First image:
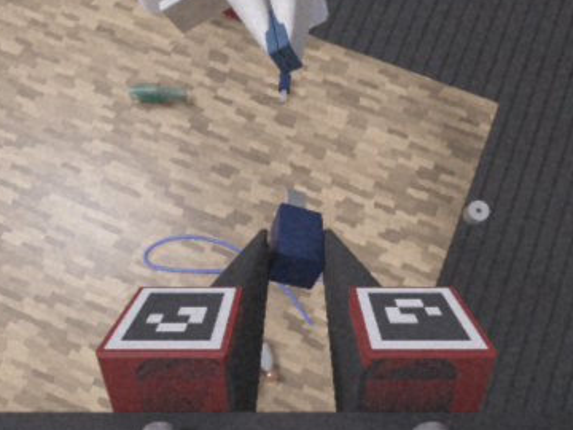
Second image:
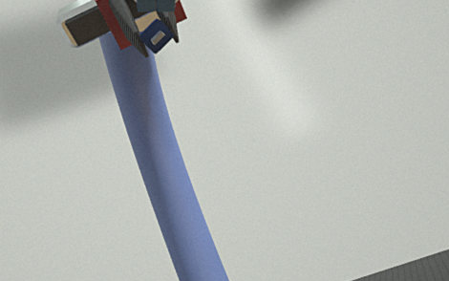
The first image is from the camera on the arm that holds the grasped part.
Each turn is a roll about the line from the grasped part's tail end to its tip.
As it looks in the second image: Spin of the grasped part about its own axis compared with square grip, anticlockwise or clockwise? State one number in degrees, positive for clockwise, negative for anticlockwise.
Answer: -19.2
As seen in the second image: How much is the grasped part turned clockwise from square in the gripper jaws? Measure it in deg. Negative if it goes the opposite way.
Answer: -19.2
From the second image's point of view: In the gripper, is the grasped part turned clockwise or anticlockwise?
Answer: anticlockwise
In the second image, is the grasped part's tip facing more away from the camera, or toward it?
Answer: toward
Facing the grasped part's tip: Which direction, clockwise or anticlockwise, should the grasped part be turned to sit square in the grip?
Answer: clockwise
